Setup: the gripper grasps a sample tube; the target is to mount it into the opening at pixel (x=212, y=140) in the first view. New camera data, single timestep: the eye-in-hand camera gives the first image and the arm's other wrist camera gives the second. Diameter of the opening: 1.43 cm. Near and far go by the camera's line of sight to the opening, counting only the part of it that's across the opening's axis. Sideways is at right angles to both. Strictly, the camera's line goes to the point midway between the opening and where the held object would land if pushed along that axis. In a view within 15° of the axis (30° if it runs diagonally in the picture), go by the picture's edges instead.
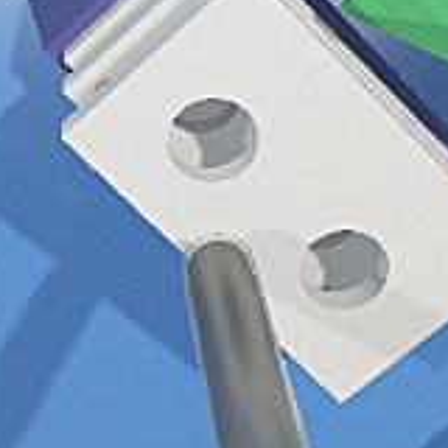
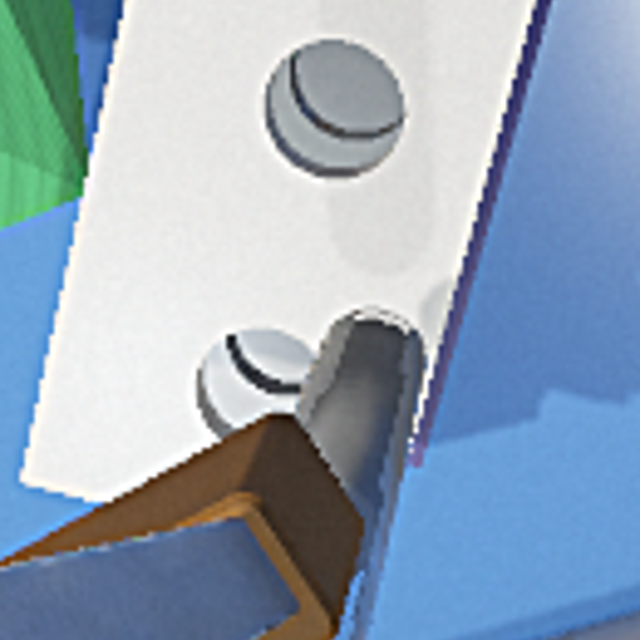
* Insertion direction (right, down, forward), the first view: [0.04, -0.30, 0.95]
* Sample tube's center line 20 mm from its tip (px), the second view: [353, 422]
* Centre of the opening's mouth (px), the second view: [262, 392]
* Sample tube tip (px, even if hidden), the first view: [217, 262]
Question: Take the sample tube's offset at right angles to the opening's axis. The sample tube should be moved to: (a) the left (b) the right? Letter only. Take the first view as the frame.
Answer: b
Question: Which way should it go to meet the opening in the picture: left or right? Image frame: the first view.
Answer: Right
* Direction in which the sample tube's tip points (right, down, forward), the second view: [-0.01, -0.31, 0.95]
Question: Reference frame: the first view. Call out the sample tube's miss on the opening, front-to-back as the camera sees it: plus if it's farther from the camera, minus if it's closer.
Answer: +14.4 mm
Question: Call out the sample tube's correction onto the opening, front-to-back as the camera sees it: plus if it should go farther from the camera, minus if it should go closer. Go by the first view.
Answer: -14.4 mm
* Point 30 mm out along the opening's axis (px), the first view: [237, 229]
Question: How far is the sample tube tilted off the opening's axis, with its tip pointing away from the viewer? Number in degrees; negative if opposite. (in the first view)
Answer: 0
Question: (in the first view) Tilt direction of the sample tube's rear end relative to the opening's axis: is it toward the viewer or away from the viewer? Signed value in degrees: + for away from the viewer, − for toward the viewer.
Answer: 0
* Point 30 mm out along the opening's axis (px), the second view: [216, 493]
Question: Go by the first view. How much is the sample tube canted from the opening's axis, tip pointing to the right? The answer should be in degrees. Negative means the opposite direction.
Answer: 0
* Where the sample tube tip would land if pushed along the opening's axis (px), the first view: [209, 227]
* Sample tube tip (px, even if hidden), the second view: [373, 358]
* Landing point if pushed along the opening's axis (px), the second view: [383, 325]
